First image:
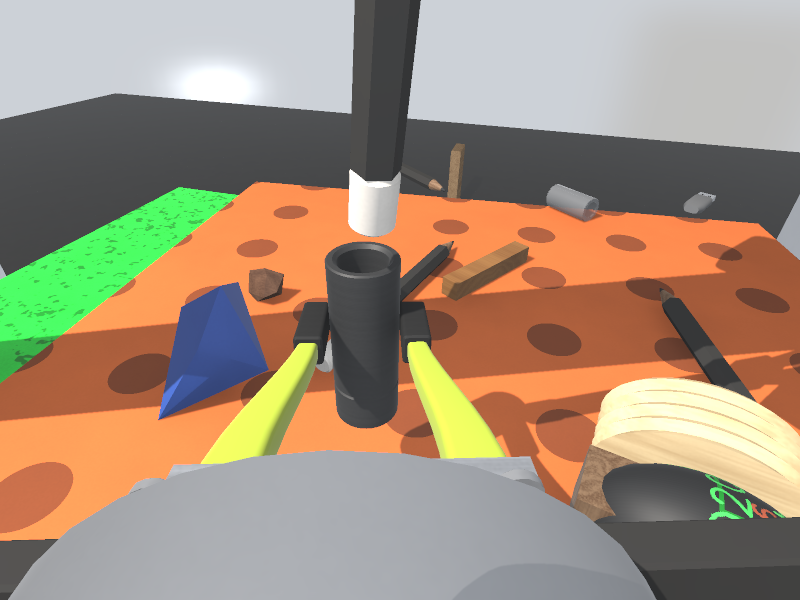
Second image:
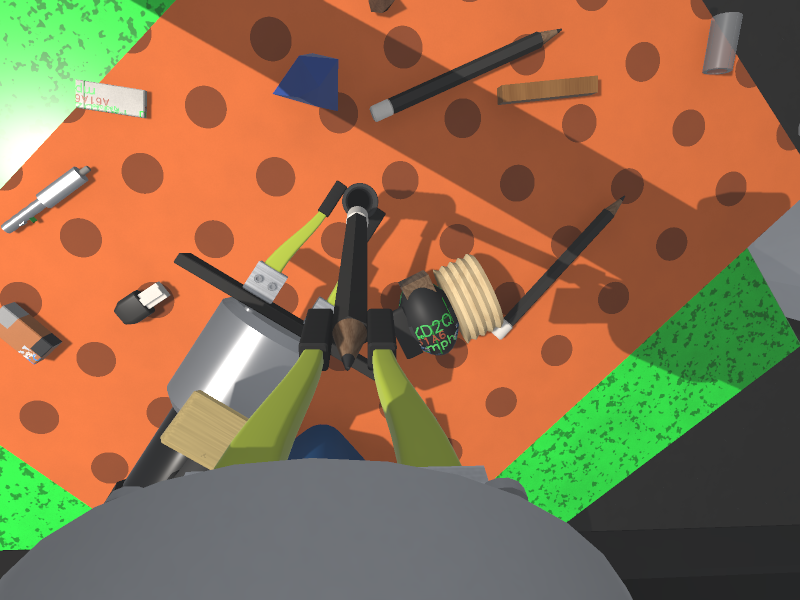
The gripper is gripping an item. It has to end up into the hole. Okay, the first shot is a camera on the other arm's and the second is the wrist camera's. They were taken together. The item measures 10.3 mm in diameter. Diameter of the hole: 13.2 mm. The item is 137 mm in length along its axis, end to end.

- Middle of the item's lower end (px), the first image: (371, 225)
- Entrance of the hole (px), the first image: (362, 257)
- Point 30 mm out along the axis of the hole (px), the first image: (359, 130)
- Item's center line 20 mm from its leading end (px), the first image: (378, 139)
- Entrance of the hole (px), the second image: (360, 201)
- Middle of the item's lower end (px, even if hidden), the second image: (357, 216)
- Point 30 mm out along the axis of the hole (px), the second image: (362, 202)
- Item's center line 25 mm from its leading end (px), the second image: (356, 230)
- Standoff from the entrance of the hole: 11.5 mm
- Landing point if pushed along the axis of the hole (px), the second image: (357, 215)
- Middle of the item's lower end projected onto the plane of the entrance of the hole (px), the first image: (372, 271)

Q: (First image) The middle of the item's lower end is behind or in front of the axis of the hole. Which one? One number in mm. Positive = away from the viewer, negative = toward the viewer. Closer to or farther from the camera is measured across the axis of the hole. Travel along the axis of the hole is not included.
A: -6.7

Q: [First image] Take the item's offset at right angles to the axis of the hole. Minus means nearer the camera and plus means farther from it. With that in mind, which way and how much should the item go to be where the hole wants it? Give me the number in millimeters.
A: +6.7 mm

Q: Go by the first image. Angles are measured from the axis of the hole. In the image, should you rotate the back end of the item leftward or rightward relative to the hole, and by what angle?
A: Leftward, 4°

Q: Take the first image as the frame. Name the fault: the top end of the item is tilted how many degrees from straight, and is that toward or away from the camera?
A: 12 degrees toward the camera

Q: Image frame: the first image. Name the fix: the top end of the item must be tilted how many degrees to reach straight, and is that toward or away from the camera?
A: 12 degrees away from the camera

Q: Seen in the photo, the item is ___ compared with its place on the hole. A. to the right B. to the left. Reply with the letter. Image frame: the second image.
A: B

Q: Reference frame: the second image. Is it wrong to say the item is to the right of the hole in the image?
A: Yes
